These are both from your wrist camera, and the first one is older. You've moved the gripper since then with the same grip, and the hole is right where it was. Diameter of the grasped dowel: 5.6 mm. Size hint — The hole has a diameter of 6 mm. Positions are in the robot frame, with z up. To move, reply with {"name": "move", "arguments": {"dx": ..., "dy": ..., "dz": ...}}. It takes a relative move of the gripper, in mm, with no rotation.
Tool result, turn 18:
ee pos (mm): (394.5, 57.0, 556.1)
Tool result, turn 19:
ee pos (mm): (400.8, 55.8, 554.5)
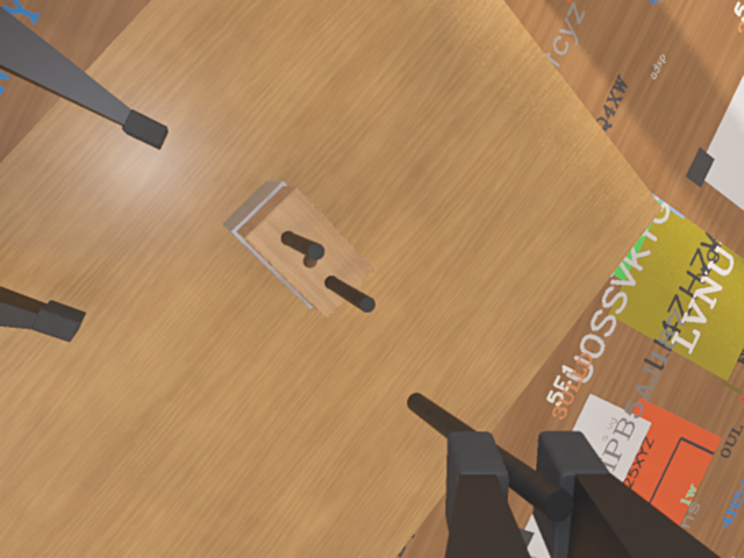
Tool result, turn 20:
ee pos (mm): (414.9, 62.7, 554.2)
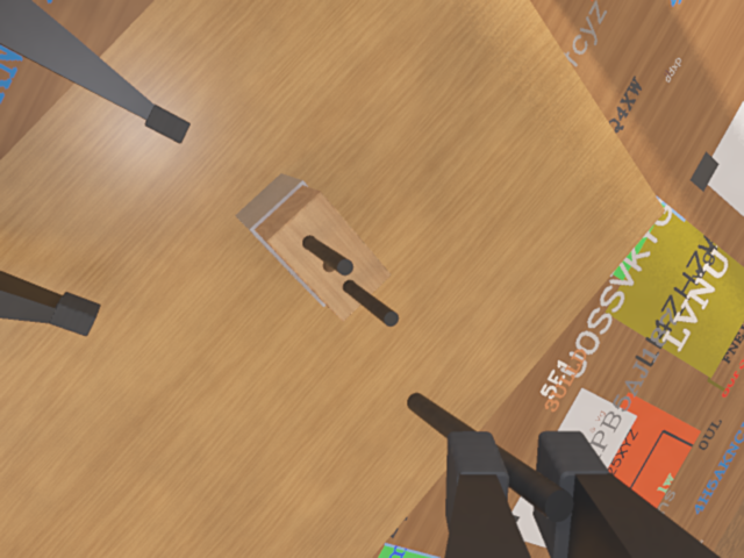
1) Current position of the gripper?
(414.9, 62.7, 554.2)
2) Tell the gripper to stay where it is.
{"name": "move", "arguments": {"dx": 0.0, "dy": 0.0, "dz": 0.0}}
